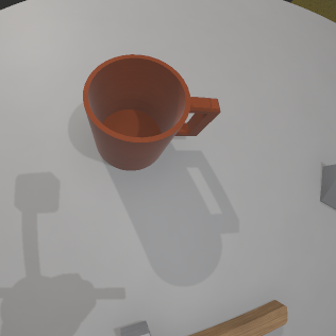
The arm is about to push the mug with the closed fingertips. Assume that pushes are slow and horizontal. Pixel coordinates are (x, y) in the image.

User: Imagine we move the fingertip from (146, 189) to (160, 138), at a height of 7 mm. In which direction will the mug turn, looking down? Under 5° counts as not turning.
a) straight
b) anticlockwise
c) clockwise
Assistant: b
